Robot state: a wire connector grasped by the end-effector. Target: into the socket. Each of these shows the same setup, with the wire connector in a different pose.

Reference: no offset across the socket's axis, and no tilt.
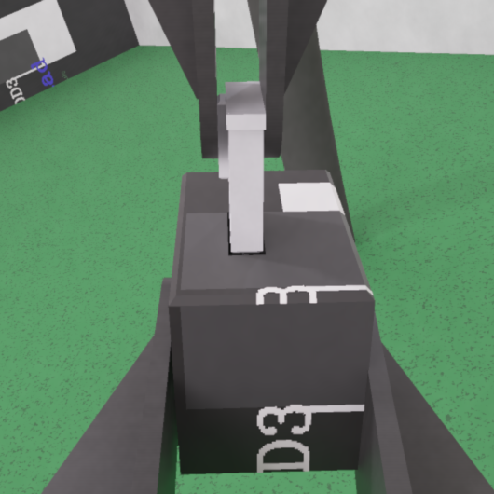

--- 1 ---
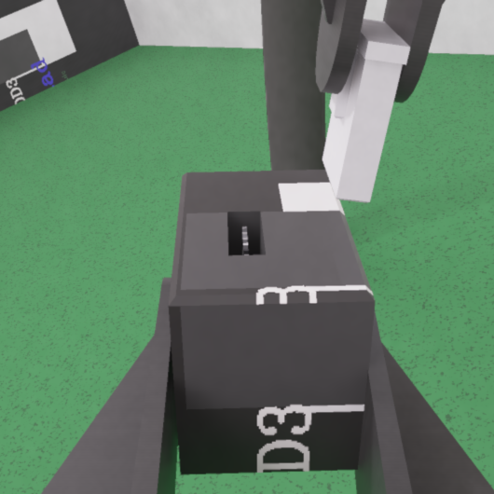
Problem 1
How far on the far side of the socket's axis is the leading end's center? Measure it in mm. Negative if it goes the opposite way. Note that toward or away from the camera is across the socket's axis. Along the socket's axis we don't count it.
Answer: -3.9

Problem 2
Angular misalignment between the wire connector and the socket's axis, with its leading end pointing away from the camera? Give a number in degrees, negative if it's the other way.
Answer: -1
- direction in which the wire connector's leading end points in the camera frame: [-0.14, 0.85, 0.52]

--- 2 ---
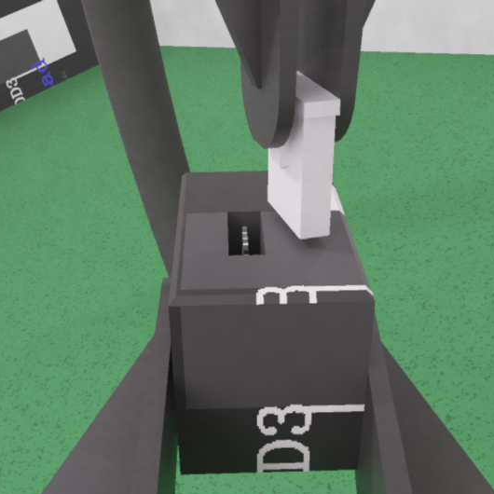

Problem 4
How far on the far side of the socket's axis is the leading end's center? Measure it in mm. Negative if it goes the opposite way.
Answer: +2.9

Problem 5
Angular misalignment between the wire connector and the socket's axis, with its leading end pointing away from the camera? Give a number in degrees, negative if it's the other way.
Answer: 0
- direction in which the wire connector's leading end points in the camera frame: [0.01, 0.85, 0.53]

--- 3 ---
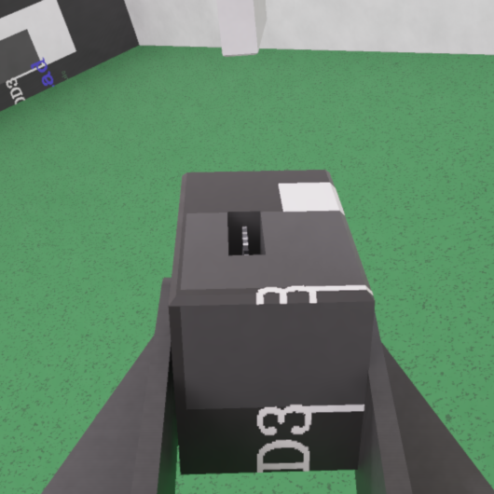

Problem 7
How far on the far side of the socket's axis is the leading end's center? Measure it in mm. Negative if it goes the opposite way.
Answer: +2.3

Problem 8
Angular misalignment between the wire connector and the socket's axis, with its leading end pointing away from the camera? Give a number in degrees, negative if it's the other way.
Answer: +5
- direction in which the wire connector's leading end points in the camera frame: [0.10, 0.79, 0.60]

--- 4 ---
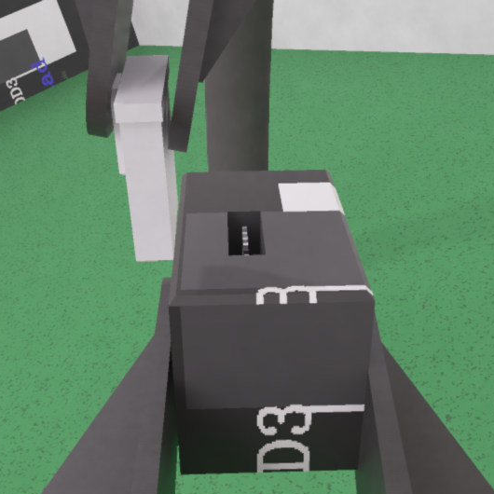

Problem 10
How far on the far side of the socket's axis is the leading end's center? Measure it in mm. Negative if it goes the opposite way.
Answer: -14.5

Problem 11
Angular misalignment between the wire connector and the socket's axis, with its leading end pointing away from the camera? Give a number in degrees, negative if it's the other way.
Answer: +5
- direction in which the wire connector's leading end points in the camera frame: [0.02, 0.80, 0.60]

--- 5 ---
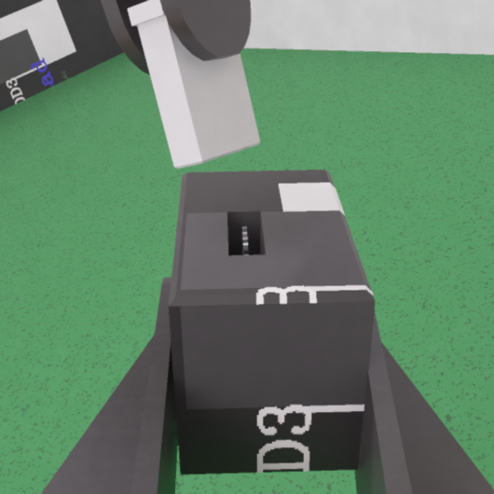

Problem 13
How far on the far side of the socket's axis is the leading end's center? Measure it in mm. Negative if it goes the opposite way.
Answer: -5.1

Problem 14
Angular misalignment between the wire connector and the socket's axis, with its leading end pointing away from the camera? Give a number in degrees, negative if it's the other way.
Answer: -16
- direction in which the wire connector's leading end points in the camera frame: [0.23, 0.93, 0.27]

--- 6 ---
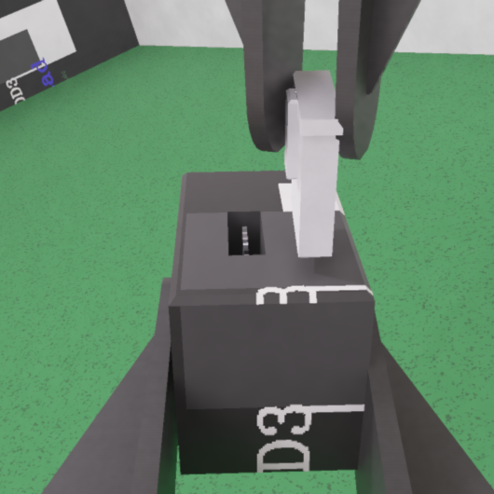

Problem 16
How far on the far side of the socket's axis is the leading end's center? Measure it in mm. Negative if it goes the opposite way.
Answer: -4.8

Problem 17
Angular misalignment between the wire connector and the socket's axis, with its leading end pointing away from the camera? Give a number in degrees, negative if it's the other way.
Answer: +6
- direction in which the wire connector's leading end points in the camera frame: [0.02, 0.78, 0.62]
